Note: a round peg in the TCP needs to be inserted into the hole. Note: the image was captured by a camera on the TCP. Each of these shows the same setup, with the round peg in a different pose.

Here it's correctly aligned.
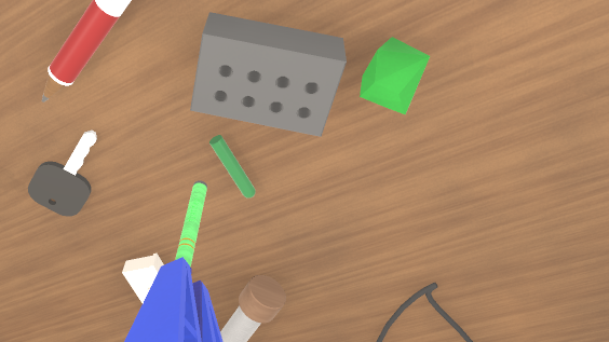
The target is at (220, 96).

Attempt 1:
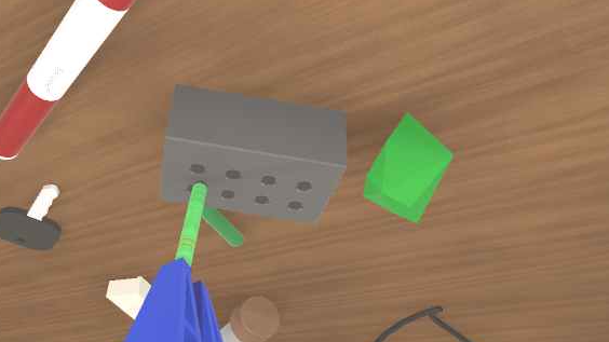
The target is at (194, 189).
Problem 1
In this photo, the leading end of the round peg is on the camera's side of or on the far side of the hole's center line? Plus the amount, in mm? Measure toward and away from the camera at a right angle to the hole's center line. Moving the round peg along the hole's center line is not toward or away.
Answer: 5 mm to the camera's side
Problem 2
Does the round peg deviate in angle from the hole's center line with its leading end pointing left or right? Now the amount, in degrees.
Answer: 2.8 deg right
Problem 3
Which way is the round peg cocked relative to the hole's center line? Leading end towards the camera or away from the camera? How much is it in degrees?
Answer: 16.2 deg away
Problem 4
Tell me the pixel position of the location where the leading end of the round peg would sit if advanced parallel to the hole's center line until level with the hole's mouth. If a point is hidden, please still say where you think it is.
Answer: (201, 180)

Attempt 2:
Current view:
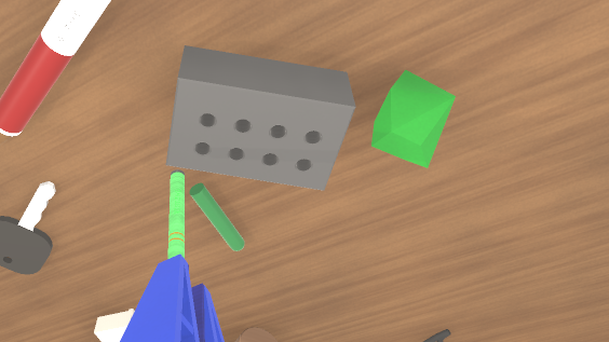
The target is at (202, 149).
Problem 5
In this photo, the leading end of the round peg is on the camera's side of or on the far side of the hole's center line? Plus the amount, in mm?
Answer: 2 mm to the far side
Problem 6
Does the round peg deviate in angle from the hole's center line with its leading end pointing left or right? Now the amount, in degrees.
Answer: 5.6 deg left
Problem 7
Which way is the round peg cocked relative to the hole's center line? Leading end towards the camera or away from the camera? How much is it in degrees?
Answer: 1.8 deg towards
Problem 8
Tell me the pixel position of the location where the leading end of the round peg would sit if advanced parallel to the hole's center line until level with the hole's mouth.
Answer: (181, 152)

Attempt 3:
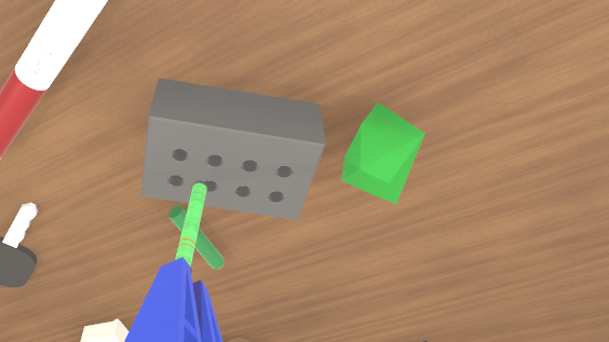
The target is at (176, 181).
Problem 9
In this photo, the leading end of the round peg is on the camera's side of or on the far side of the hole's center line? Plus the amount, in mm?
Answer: 4 mm to the camera's side
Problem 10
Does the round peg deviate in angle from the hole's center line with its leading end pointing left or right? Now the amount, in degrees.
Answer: 3.8 deg right
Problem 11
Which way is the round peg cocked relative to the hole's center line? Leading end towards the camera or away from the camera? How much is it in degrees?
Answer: 3.8 deg away
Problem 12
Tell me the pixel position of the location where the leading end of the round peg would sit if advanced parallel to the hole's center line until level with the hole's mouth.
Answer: (201, 174)

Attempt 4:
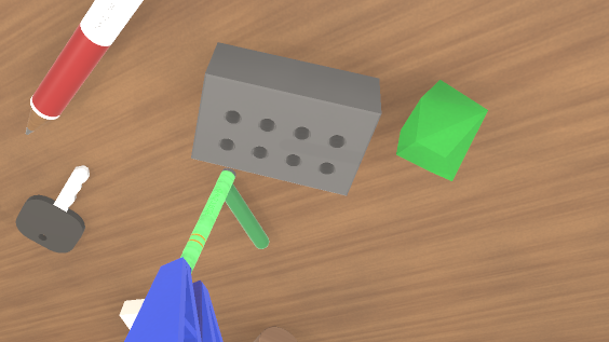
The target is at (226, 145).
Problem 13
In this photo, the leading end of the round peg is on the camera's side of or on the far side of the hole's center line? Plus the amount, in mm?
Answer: 2 mm to the camera's side
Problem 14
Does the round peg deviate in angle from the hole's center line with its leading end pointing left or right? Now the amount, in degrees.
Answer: 7.6 deg right
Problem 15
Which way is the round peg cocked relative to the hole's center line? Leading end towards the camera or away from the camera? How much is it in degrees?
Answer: 9.4 deg towards
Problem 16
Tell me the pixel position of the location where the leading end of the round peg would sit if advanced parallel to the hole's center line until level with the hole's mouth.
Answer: (237, 141)

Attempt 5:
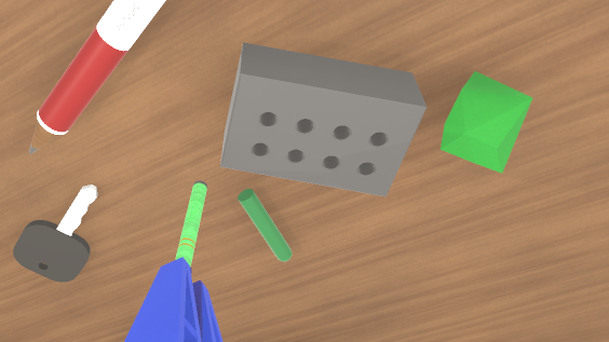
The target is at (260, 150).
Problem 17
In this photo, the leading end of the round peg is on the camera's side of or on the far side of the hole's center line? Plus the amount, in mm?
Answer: 11 mm to the far side
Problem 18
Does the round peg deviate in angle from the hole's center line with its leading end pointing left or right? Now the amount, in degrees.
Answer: 2.2 deg right
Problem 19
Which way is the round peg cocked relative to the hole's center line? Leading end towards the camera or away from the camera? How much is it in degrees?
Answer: 0.4 deg towards
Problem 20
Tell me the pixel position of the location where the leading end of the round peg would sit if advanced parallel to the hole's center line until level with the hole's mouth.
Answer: (202, 174)

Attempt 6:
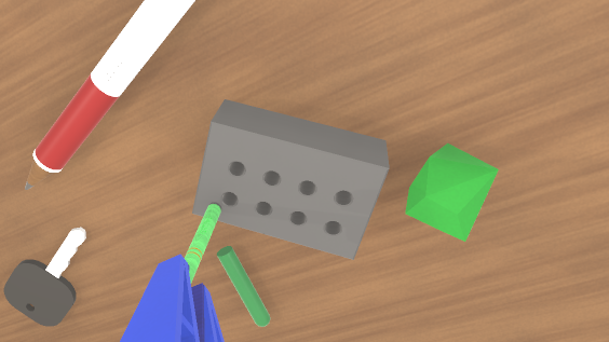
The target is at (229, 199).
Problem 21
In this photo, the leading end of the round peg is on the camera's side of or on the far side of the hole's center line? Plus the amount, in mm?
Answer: 4 mm to the far side
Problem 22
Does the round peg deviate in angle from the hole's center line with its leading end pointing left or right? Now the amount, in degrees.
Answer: 0.0 deg
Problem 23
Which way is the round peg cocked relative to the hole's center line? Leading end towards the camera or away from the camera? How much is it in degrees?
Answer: 0.9 deg towards
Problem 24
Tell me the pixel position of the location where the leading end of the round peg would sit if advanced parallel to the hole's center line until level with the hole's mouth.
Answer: (215, 205)
